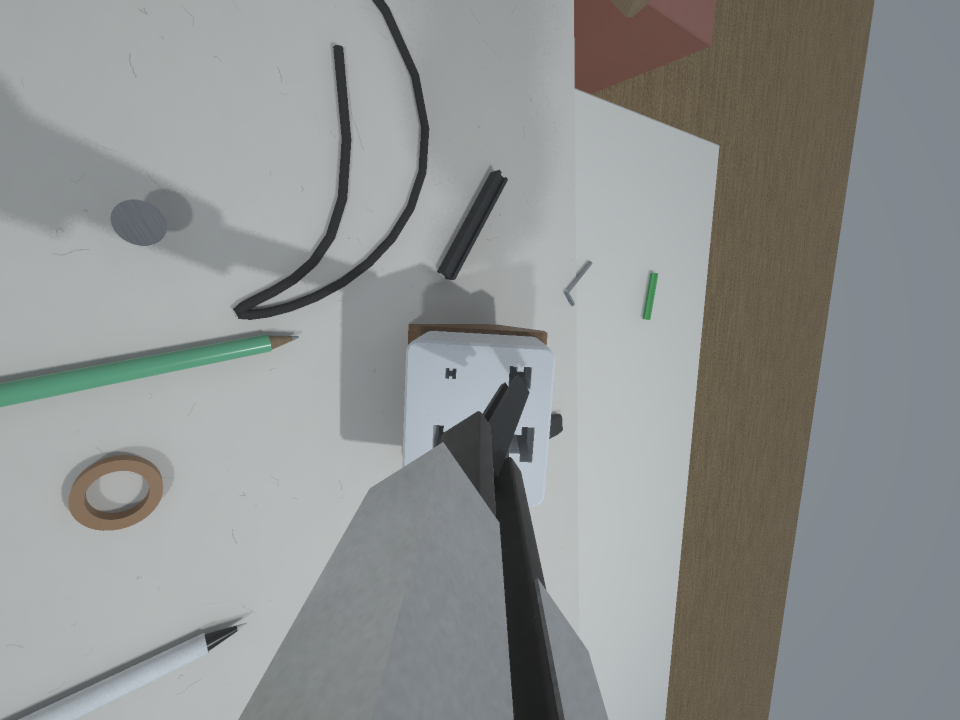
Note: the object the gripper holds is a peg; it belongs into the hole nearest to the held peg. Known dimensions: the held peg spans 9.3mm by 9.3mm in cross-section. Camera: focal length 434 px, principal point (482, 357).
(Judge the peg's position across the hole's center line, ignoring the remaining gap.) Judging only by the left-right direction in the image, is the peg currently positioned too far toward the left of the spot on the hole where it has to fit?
Yes

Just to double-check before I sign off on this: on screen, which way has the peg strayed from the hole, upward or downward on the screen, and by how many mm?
Downward, 1 mm

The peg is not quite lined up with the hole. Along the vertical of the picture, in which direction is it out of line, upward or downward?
Downward

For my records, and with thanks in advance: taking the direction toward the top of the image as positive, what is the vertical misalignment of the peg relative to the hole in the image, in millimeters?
-1 mm

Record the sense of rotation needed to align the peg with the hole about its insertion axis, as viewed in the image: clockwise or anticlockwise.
clockwise

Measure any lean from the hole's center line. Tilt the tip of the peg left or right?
Left

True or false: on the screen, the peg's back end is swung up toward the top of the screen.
False
